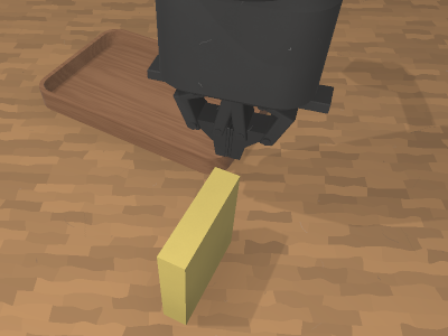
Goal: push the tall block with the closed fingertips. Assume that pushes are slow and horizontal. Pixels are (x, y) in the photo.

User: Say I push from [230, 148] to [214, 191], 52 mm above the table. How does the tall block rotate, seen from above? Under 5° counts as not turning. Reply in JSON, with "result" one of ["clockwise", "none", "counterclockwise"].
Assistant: {"result": "none"}
